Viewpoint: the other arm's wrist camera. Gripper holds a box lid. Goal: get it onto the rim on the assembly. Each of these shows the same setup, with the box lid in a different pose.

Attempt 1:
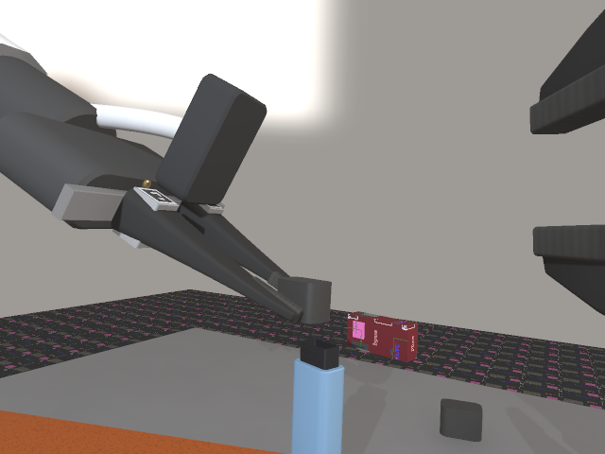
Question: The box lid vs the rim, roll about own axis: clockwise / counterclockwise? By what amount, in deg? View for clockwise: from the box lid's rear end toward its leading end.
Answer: Counterclockwise, 6°
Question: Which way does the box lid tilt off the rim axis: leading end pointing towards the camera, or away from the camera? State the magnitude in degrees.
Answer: Towards, 1°
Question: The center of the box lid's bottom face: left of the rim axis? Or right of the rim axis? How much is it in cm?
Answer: Left, 0.9 cm
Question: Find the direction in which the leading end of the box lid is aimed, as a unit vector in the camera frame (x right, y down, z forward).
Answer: [-0.05, 1.00, -0.01]

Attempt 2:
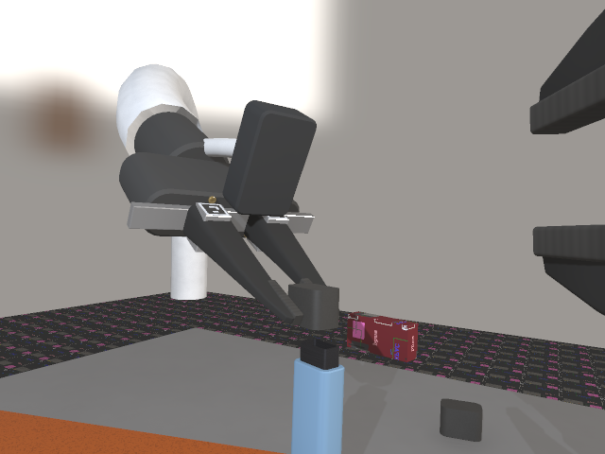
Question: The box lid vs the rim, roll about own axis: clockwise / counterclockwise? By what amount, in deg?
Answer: Clockwise, 3°
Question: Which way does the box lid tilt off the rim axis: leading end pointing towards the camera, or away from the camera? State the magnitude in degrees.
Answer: Towards, 1°
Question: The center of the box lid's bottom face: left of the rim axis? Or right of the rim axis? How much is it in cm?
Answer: Left, 0.4 cm
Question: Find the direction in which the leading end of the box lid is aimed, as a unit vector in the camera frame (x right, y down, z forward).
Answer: [-0.03, 1.00, -0.01]

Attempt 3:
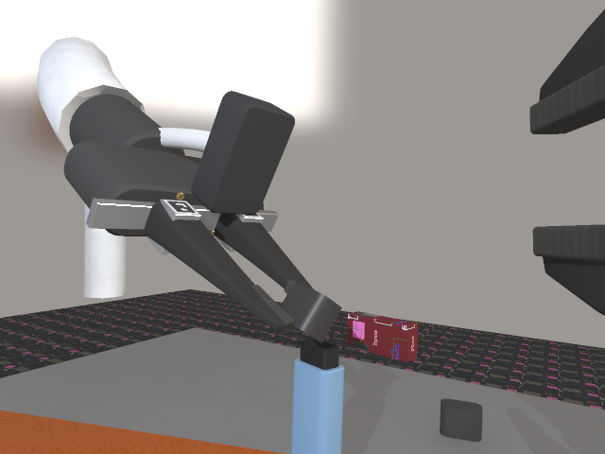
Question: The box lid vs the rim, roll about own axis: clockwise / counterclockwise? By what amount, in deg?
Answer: Clockwise, 1°
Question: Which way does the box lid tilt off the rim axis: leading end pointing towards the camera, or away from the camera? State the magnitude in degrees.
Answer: Towards, 14°
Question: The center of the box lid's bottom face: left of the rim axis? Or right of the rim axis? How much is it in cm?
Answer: Left, 1.1 cm
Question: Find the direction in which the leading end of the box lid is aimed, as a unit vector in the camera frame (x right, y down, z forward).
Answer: [-0.52, 0.83, -0.20]

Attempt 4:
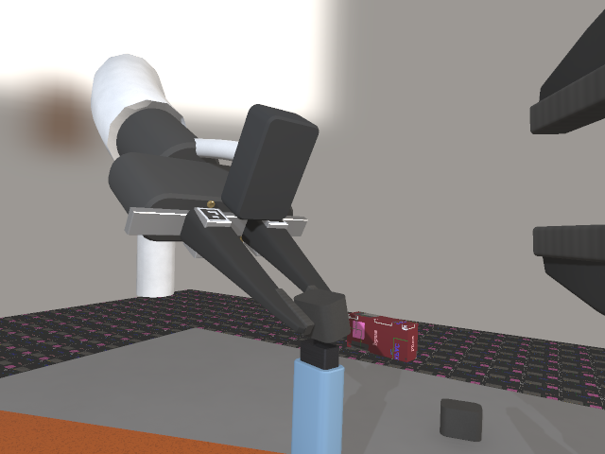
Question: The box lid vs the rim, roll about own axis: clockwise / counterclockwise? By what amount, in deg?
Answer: Clockwise, 1°
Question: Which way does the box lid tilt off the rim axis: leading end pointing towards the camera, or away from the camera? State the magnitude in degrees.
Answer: Away, 10°
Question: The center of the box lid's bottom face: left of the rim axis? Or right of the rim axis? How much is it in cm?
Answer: Right, 0.2 cm
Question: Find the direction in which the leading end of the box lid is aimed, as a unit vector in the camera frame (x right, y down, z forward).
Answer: [0.16, 0.97, 0.17]
